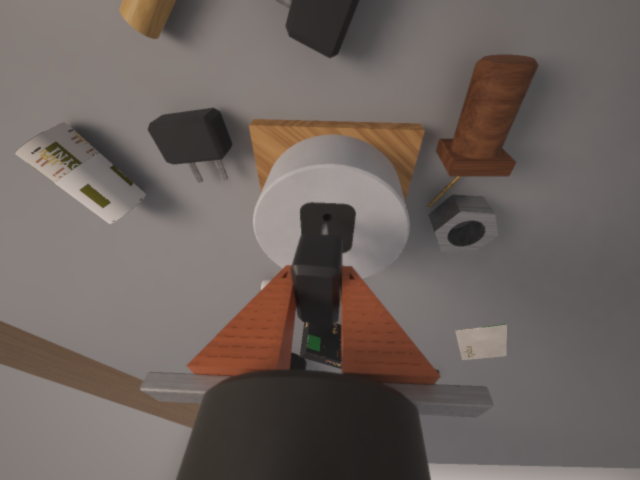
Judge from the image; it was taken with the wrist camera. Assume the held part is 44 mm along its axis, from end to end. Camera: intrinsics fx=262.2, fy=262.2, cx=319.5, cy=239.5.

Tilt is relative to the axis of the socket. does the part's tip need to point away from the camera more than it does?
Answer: no
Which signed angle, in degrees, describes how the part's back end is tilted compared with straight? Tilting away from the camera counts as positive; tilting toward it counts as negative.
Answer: -2°
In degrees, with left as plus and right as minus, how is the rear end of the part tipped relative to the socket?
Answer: +3°
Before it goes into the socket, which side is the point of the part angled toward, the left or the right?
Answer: It's angled toward the right.
